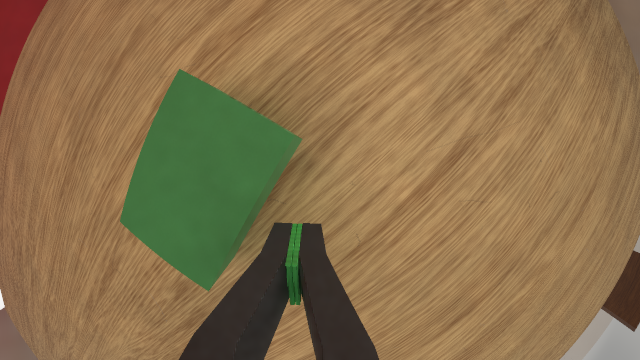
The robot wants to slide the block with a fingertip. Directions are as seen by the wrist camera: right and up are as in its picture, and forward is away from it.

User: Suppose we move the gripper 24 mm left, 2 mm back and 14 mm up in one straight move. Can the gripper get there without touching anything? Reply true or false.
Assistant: false

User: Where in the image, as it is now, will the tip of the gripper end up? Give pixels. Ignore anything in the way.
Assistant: (246, 213)

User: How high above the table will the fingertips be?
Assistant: 26 mm
